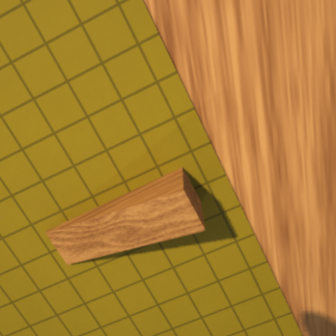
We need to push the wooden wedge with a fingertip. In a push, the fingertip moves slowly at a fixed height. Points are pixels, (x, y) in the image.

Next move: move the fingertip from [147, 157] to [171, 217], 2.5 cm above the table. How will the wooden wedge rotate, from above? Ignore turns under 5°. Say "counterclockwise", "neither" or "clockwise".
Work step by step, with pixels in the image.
In the image, it goes mostly down.
The center of mass is at [140, 216]. Projected to the push's height, it's at [137, 227].
The push's line passes right of the center of mass.
Pushing down, right of the center of mass, turns it clockwise.
Answer: clockwise
